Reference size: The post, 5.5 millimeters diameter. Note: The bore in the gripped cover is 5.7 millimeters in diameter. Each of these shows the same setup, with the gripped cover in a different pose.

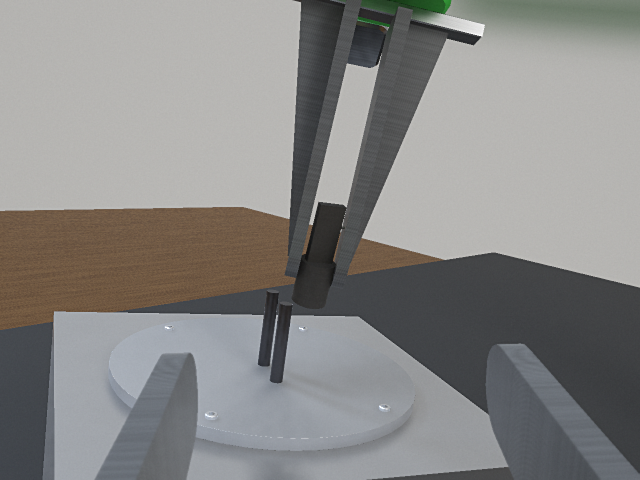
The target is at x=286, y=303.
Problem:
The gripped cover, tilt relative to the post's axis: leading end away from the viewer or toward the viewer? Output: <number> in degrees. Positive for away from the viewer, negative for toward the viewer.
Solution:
+9
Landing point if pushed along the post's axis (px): x=307, y=304
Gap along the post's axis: 1.4 mm

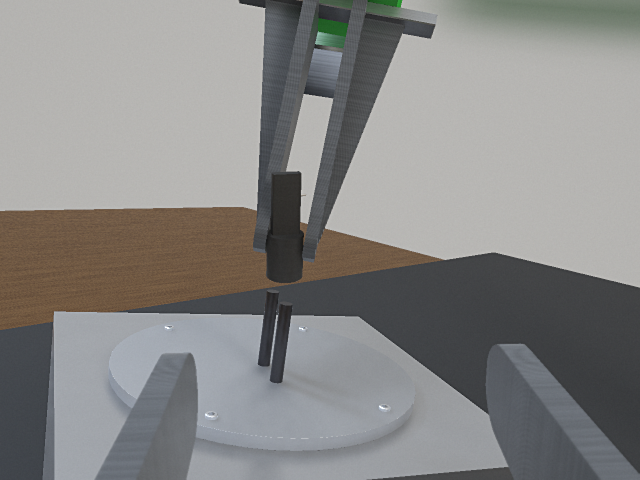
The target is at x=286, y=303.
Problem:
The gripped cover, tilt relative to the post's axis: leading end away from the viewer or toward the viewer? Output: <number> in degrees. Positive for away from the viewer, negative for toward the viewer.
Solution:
+10
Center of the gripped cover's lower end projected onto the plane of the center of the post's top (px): x=280, y=304
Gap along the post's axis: 12.1 mm

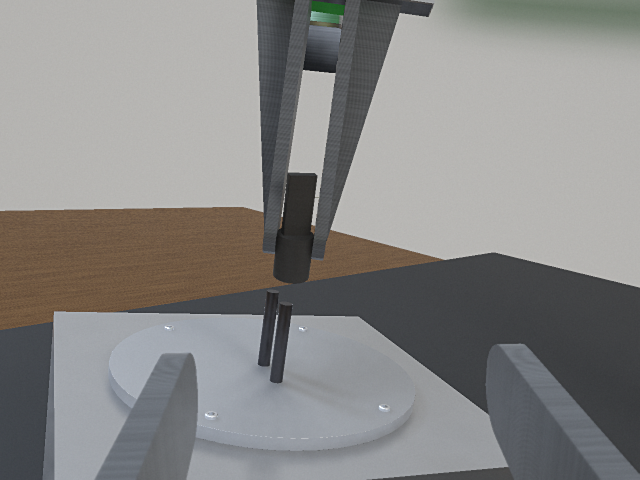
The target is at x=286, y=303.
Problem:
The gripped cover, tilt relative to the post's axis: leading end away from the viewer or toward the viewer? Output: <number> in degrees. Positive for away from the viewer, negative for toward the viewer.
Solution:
+11
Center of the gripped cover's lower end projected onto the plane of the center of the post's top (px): x=286, y=305
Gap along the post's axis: 12.5 mm

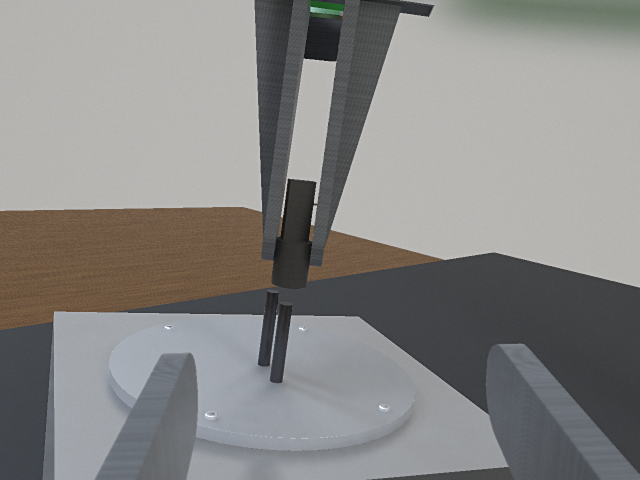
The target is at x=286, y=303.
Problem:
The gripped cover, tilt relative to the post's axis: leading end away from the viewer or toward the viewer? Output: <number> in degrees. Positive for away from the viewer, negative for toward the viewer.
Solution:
0
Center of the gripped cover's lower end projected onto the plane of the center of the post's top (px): x=286, y=303
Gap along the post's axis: 8.3 mm

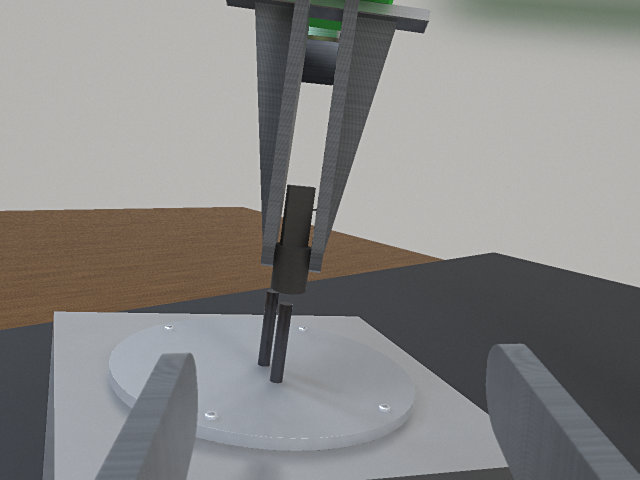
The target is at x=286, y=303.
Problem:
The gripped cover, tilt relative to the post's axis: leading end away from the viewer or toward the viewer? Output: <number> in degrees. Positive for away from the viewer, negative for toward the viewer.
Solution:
0
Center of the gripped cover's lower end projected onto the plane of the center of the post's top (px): x=286, y=303
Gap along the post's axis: 5.9 mm

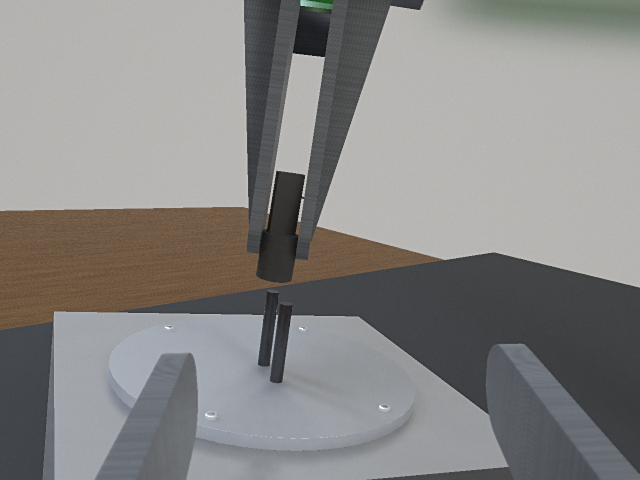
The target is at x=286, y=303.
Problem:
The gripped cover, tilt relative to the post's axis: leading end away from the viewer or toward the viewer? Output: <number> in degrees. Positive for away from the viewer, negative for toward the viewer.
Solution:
+1
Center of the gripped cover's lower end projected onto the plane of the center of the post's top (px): x=270, y=303
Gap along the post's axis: 10.9 mm

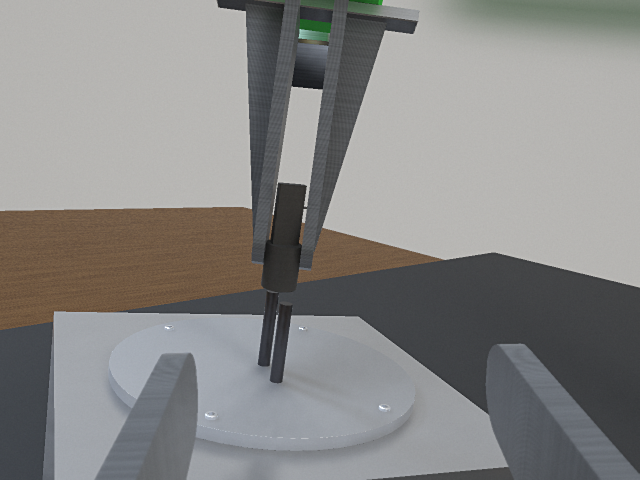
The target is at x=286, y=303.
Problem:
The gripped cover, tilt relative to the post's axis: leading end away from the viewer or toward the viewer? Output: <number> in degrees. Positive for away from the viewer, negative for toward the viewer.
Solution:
+3
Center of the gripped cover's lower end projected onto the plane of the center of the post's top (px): x=276, y=302
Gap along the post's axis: 6.6 mm

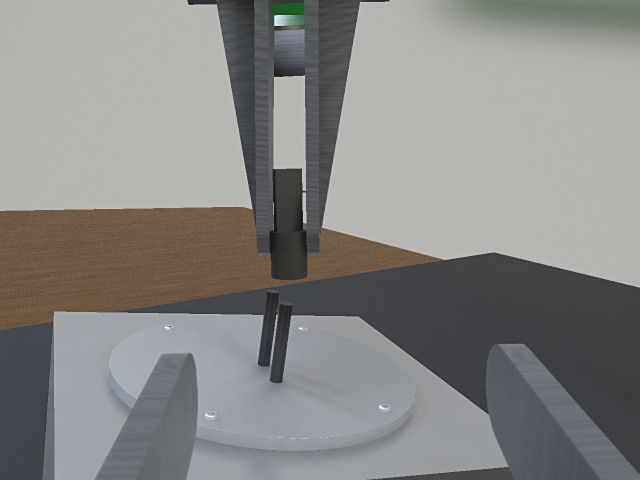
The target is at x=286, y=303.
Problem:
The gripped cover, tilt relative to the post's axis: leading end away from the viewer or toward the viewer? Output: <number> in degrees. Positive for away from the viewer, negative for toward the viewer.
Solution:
-2
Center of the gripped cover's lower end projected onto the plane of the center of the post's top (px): x=285, y=307
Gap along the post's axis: 12.9 mm
